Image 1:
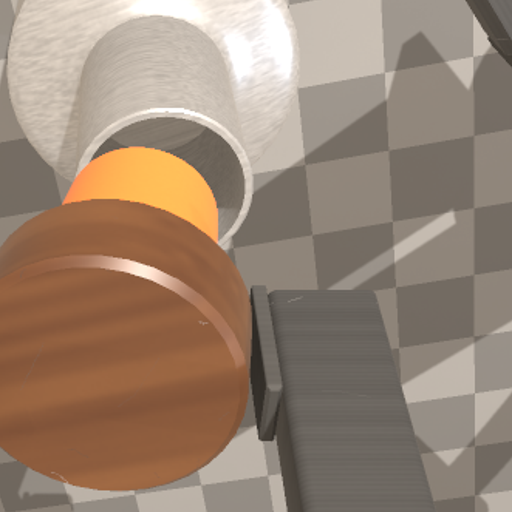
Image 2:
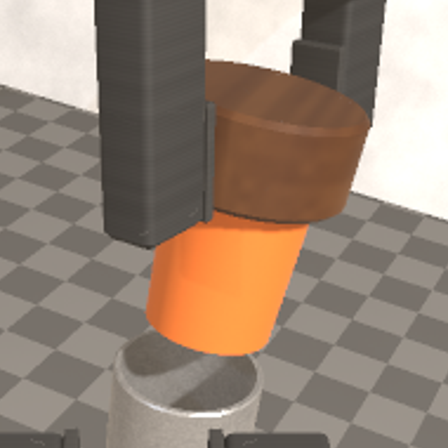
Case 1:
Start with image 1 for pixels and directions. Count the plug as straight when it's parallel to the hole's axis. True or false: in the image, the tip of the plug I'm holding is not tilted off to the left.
True
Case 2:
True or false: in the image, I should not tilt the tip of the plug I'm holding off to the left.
False
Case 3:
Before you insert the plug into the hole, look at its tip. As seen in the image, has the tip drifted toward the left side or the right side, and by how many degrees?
The right side, 8 degrees
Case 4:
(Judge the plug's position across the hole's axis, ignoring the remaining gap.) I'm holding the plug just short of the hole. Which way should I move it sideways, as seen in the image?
Right.
